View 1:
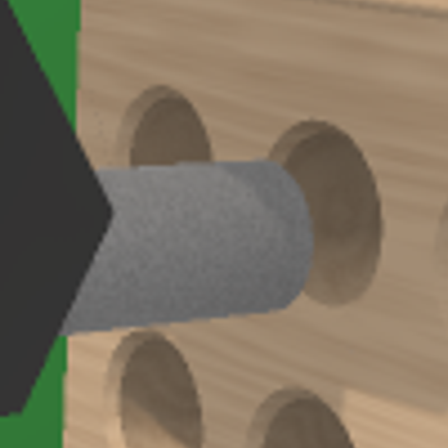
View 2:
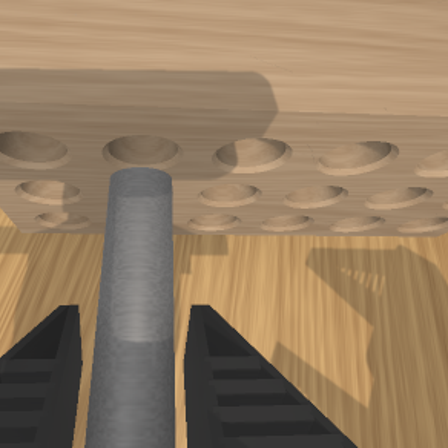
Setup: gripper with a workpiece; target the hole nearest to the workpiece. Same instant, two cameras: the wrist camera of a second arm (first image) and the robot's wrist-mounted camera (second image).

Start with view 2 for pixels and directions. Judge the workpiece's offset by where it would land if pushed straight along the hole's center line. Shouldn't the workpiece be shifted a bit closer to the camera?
Yes
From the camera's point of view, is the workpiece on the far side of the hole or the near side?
The far side
